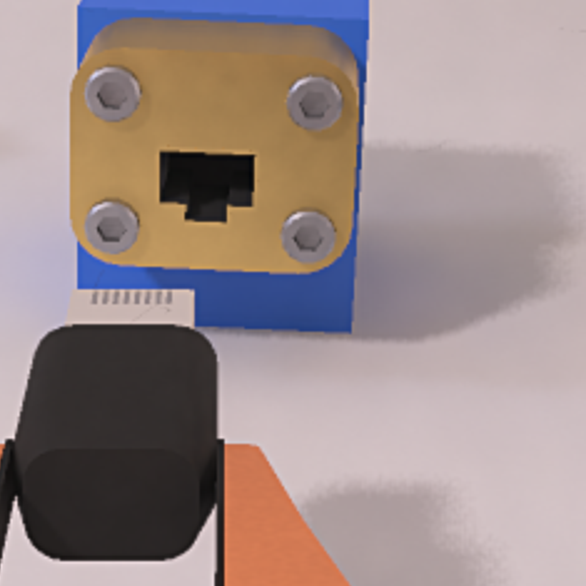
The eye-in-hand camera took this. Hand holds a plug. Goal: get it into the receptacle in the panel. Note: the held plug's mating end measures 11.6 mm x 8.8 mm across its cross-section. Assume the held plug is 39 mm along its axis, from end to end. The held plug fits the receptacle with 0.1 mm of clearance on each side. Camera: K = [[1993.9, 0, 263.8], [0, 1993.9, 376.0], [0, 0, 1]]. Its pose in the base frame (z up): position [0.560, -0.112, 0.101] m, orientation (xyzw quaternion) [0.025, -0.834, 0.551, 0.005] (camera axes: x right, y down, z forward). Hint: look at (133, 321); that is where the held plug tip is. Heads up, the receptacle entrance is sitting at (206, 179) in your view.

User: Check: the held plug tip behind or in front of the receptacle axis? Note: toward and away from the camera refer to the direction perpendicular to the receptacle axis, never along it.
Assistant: in front
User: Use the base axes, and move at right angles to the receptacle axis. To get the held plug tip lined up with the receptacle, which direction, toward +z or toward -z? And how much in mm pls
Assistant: -z, 5 mm
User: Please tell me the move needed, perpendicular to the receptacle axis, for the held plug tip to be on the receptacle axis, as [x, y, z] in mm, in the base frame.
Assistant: [-3.2, 0.0, -4.7]
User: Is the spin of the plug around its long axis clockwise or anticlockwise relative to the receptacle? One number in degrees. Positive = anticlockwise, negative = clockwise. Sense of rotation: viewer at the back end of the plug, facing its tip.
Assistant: 2
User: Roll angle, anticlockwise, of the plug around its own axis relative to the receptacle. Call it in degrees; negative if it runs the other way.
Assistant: 2
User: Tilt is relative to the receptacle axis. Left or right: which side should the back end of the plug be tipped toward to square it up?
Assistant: Left
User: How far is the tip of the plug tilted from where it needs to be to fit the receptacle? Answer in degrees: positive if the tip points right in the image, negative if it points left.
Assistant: -3°
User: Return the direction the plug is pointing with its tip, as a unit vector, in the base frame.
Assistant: [0.05, -1.00, 0.00]
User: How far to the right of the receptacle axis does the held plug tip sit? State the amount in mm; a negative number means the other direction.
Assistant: -4
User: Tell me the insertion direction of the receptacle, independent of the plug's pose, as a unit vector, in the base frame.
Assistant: [0.00, -1.00, 0.00]
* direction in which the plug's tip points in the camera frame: [-0.02, -0.39, 0.92]
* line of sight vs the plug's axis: 22°
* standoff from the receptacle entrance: 61 mm
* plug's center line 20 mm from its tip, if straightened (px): (111, 405)
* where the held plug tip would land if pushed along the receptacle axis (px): (181, 141)
